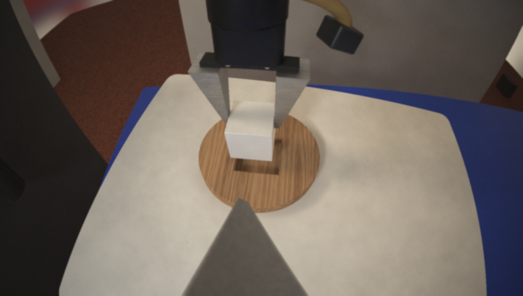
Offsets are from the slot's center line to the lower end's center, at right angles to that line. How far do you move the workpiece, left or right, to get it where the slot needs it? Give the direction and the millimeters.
6.1 mm right
